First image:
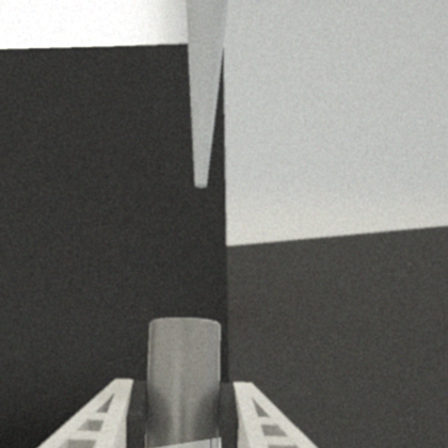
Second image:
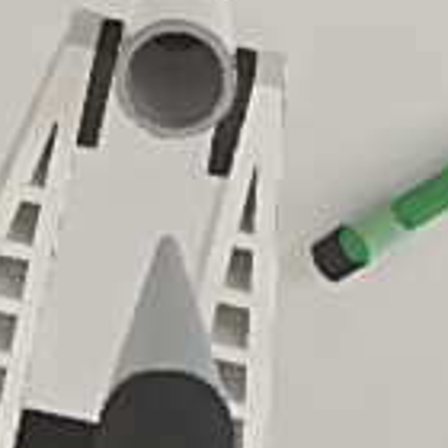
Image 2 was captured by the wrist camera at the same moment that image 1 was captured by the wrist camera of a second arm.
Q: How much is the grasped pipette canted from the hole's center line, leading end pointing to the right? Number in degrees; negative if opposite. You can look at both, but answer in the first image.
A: -1

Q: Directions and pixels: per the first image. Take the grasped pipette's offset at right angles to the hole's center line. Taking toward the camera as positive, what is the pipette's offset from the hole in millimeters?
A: 11 mm

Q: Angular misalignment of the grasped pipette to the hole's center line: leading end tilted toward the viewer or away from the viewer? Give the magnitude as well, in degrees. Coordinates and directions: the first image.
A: Away, 1 degree

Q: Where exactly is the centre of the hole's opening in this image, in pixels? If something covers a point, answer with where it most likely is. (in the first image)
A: [185, 322]

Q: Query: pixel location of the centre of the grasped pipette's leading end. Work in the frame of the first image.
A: [200, 185]

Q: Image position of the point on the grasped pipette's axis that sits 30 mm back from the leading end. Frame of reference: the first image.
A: [206, 30]

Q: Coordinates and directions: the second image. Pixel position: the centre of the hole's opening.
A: [174, 80]

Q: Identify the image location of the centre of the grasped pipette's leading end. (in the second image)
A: [167, 244]

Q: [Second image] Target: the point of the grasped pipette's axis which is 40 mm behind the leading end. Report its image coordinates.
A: [166, 396]

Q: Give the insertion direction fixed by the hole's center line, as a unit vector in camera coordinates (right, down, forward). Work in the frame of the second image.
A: [0.03, -0.21, 0.98]

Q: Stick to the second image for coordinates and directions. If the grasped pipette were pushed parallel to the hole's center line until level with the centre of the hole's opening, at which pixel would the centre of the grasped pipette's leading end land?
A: [170, 188]

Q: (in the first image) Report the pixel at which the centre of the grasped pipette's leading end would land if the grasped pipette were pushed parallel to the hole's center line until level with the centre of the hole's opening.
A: [197, 313]

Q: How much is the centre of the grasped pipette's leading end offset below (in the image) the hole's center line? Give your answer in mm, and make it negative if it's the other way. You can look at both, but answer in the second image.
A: 11

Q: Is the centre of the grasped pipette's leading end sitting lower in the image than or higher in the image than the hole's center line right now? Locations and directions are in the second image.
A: Lower

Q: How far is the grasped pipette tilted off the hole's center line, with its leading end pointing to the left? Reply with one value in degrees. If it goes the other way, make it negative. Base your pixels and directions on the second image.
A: 1
